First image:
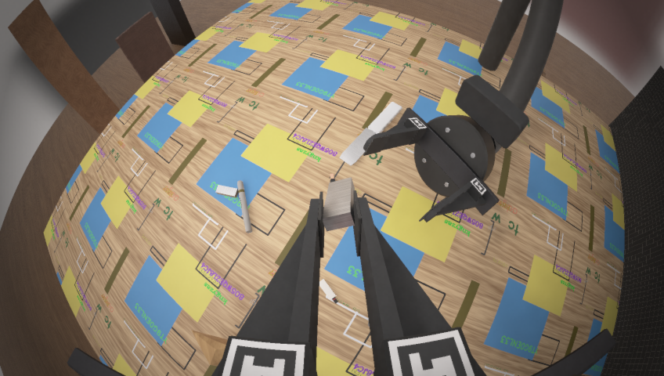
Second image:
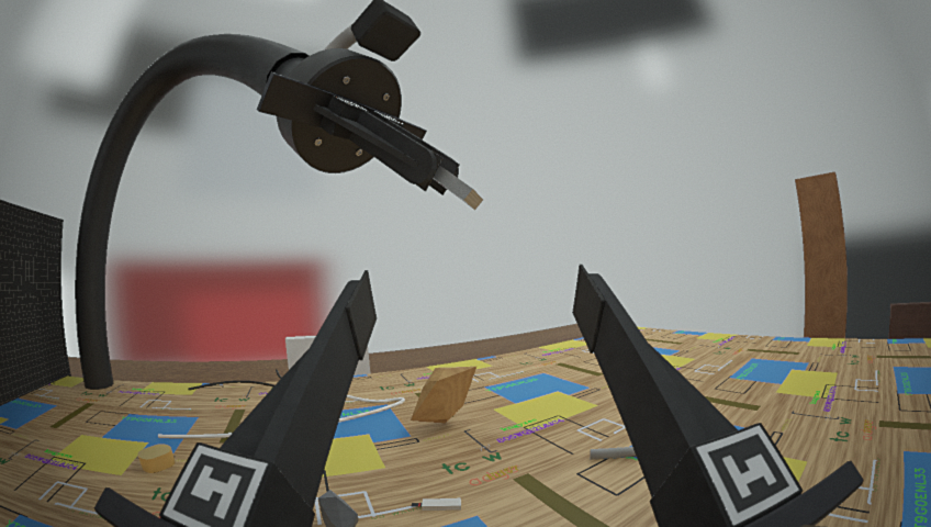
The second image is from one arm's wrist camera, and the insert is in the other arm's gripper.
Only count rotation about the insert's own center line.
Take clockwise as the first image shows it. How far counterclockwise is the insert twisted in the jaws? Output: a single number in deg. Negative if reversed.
16.3
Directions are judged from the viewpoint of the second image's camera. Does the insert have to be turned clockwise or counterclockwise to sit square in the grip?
counterclockwise
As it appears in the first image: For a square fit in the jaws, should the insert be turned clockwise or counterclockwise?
clockwise
